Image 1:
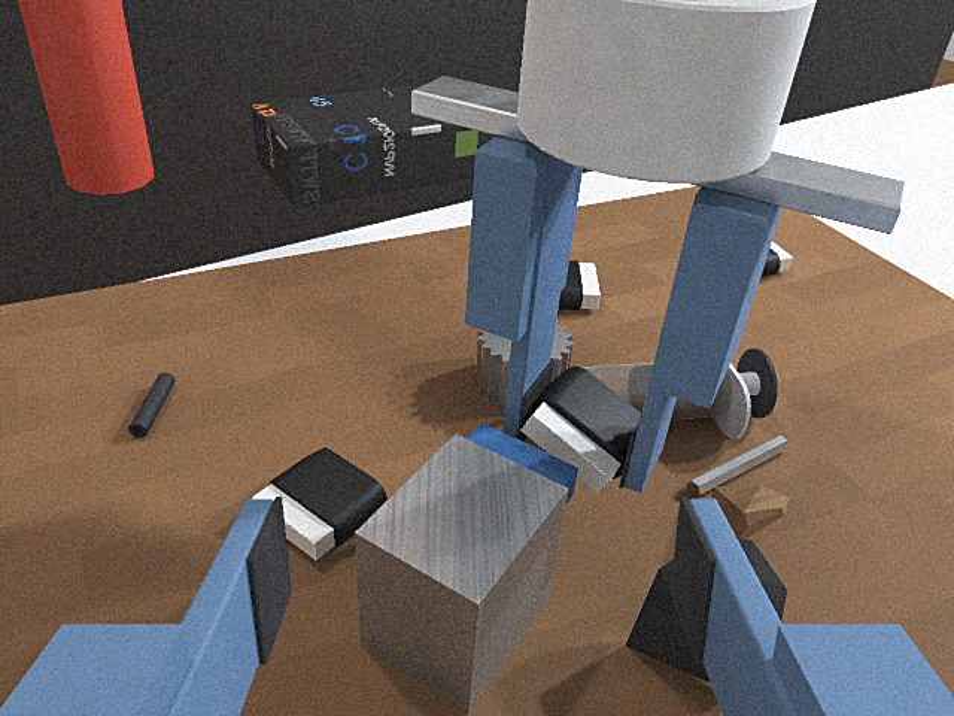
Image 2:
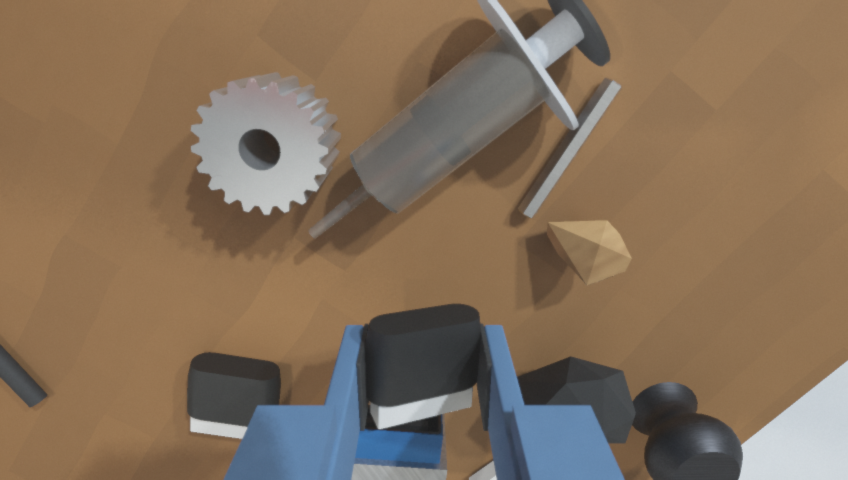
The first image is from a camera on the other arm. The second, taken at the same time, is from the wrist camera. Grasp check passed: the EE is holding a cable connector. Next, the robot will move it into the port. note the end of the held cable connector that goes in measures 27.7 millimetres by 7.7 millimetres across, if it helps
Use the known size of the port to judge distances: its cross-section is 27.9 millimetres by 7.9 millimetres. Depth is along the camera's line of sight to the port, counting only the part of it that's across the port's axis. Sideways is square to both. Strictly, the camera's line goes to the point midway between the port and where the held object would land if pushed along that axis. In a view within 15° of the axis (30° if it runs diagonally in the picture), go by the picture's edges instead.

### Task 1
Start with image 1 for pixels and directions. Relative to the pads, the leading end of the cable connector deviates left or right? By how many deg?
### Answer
left, 2 degrees

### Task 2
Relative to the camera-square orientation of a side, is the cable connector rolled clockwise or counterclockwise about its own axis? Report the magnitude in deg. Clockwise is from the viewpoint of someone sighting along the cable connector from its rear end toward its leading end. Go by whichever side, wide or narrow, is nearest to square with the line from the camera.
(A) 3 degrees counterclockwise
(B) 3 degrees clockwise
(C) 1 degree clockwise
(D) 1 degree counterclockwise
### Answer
A

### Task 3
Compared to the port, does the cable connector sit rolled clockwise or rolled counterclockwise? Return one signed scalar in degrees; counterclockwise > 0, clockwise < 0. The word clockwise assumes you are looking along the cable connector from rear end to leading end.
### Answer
22

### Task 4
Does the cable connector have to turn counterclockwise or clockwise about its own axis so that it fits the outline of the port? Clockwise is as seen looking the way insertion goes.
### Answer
clockwise

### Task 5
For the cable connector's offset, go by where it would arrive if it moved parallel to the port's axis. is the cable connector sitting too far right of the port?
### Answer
yes

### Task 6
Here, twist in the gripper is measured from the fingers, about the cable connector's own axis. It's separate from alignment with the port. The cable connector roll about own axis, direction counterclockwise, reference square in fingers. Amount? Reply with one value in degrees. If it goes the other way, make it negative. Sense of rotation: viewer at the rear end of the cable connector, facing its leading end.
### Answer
22

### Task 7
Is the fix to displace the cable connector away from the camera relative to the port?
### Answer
Yes

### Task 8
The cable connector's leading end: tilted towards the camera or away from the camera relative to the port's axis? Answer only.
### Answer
towards

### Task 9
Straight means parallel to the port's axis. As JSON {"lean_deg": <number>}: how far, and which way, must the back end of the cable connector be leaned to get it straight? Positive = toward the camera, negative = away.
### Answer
{"lean_deg": 3}
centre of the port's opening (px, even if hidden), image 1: (527, 458)
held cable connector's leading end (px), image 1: (564, 454)
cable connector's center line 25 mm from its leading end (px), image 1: (599, 408)
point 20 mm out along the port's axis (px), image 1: (560, 419)
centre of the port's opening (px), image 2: (390, 418)
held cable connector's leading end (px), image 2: (421, 409)
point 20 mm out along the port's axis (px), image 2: (394, 360)
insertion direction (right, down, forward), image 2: [-0.09, 0.92, 0.37]
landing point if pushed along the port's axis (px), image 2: (419, 425)
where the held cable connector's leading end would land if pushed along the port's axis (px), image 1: (555, 466)
